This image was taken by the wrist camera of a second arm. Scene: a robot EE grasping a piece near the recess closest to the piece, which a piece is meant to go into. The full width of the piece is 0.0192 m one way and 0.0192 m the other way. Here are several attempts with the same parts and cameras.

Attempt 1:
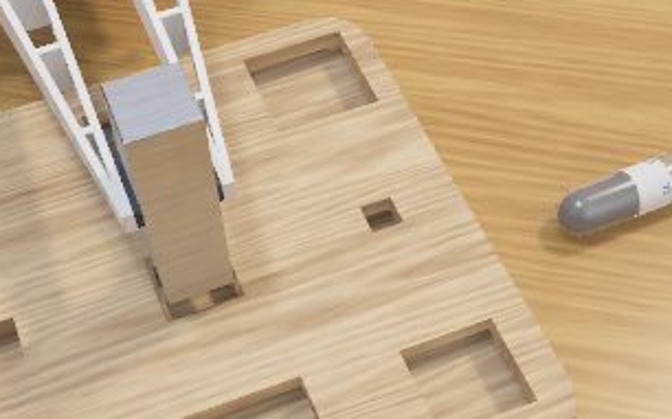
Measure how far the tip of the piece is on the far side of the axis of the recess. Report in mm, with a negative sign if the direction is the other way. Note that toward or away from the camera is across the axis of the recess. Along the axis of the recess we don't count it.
0.0

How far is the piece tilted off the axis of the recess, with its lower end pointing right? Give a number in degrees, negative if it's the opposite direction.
0

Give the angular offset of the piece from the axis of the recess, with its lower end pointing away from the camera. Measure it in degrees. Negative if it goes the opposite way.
0

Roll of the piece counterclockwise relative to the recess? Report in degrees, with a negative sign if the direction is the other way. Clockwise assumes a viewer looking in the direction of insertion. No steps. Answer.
0

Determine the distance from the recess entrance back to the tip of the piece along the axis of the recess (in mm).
4.9 mm

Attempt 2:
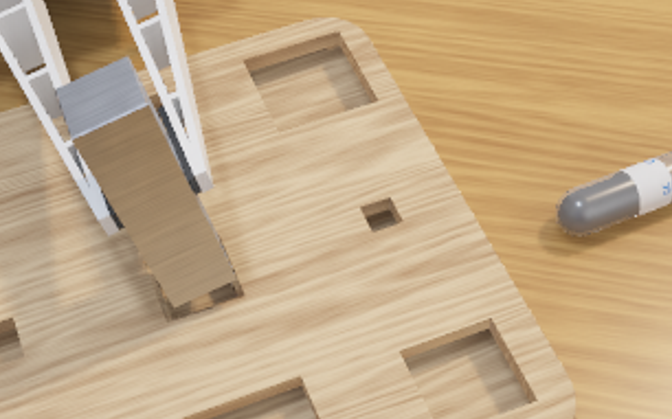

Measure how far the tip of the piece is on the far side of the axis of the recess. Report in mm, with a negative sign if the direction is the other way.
-1.9

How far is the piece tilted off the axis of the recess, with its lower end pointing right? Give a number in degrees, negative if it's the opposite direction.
11

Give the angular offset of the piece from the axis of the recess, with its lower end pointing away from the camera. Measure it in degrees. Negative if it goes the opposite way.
-6

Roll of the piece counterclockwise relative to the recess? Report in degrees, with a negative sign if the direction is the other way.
0

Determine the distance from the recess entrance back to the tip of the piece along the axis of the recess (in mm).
5.7 mm

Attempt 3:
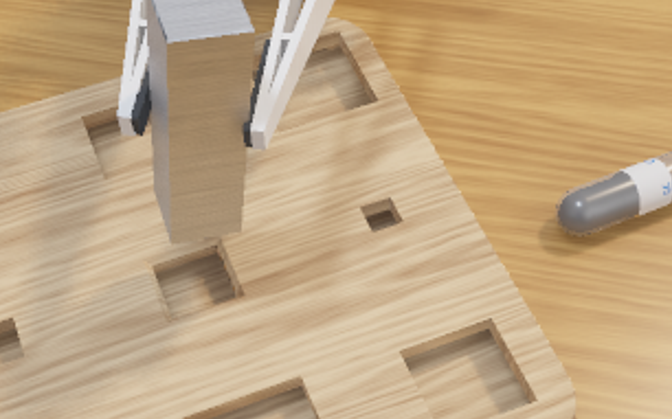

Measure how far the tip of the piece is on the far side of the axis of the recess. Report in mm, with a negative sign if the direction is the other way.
3.4

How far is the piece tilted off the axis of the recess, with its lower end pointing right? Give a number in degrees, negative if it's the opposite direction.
-8

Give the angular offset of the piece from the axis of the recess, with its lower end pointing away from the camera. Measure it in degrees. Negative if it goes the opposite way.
-1

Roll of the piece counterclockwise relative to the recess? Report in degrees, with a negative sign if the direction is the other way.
-3

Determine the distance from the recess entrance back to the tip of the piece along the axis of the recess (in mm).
24.6 mm
